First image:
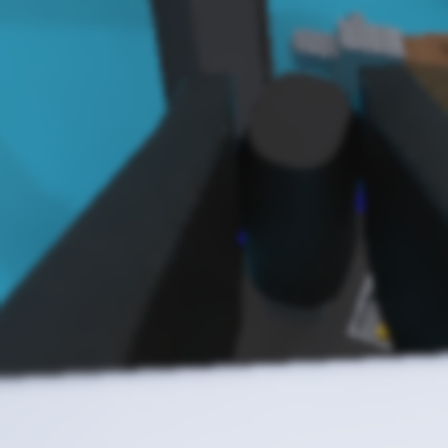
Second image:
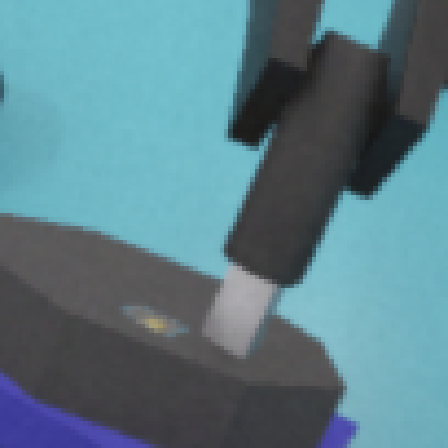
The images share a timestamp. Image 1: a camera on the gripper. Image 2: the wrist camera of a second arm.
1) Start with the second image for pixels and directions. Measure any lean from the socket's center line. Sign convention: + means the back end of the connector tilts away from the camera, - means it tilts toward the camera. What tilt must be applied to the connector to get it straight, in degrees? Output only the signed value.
+3.1

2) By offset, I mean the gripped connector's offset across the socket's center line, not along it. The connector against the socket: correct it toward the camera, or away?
away

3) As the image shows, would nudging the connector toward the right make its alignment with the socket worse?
Yes

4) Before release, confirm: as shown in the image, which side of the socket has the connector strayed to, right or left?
Right
